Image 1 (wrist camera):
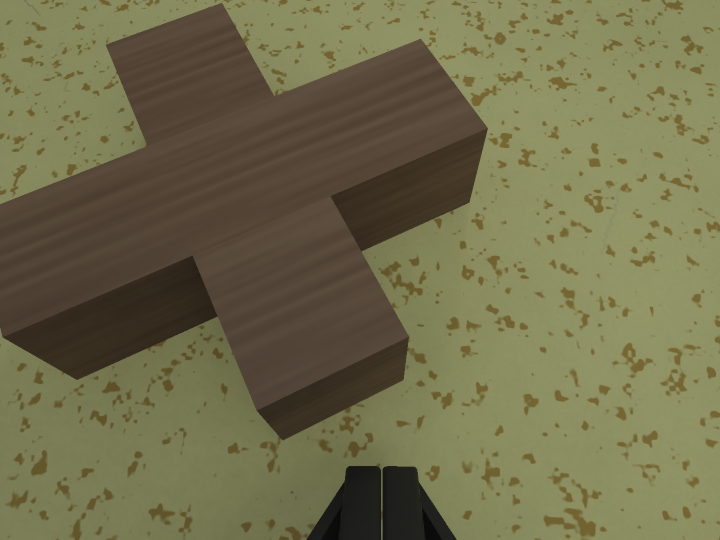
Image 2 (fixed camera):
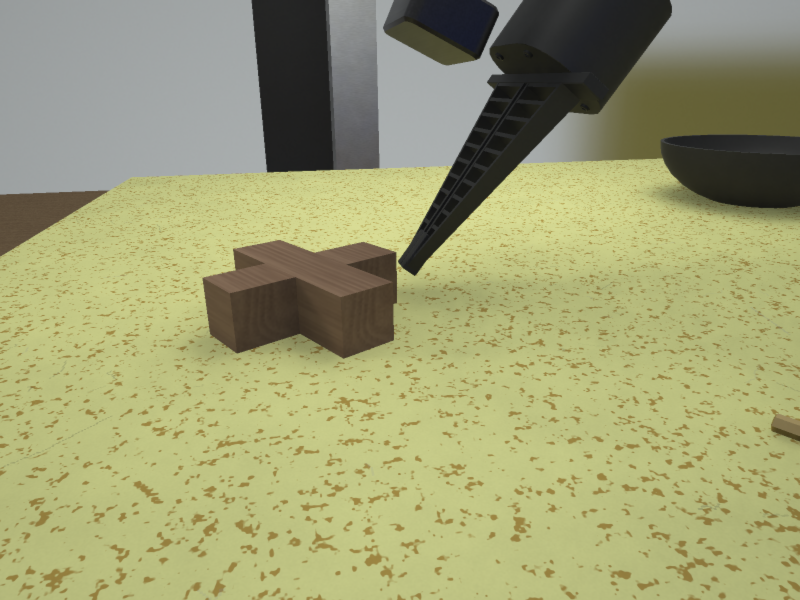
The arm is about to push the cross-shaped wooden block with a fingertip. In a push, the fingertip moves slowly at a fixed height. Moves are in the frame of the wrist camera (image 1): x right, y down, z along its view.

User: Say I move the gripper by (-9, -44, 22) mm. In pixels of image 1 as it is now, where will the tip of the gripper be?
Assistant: (336, 238)

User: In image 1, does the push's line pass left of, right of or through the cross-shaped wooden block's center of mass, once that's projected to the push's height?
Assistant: Right of it

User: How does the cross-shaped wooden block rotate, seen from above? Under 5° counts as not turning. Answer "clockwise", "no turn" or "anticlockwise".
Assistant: anticlockwise
